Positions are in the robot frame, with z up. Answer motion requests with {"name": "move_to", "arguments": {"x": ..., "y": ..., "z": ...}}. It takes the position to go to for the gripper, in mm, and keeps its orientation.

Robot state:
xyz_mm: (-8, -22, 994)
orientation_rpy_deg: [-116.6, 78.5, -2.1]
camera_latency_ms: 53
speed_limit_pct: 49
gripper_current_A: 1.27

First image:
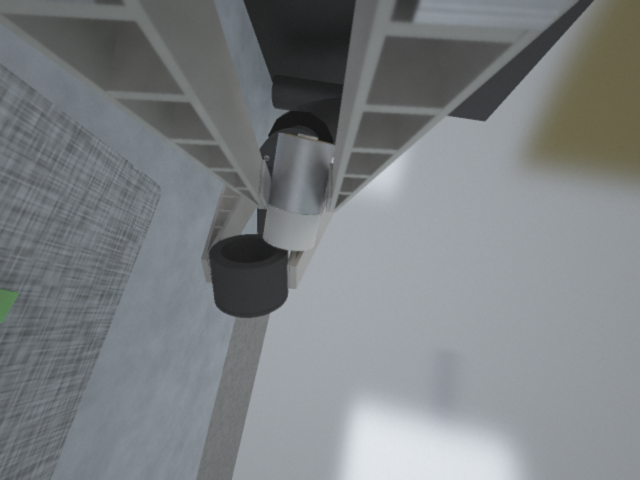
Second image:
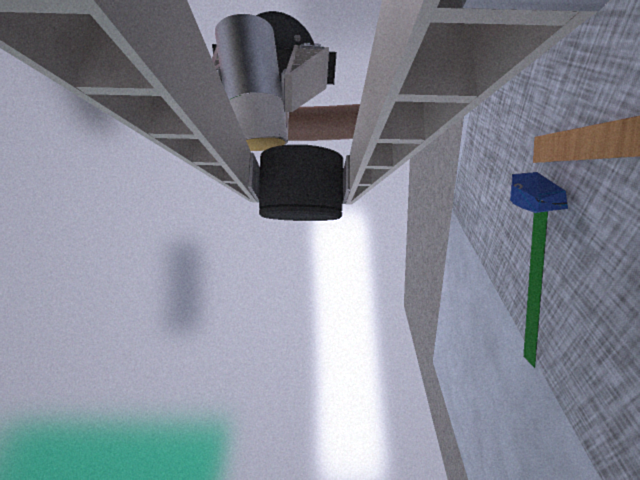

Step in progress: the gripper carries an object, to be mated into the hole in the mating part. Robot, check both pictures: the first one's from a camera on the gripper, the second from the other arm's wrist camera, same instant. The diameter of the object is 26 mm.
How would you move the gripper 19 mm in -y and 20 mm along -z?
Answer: {"name": "move_to", "arguments": {"x": -8, "y": -41, "z": 974}}
